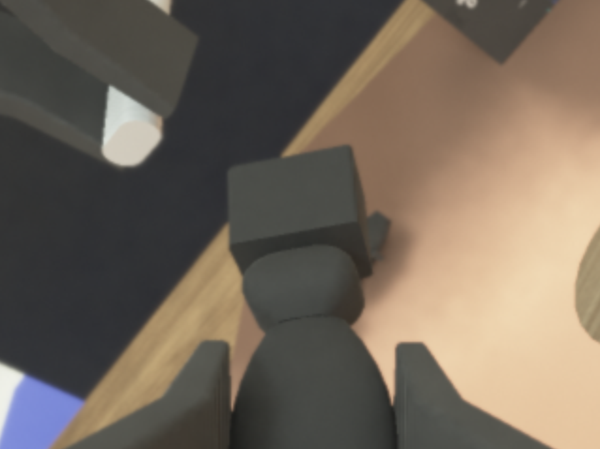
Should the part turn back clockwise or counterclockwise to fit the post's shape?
counterclockwise

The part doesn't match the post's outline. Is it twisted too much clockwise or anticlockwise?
clockwise

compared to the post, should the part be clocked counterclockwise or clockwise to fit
counterclockwise

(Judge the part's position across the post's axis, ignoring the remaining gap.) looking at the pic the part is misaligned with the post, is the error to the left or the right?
to the right

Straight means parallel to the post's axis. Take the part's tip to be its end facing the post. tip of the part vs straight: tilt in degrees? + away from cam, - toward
+8°

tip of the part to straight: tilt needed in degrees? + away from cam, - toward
-8°

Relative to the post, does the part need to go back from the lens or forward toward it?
Back from the lens, 14 mm.

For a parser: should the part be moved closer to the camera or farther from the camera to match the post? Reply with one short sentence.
It should be moved farther from the camera.

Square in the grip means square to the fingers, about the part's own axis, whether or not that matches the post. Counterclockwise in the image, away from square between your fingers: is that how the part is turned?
Yes

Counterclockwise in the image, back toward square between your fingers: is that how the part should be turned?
No

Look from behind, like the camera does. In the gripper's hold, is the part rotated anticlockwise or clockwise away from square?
It's rotated anticlockwise by 13 degrees.
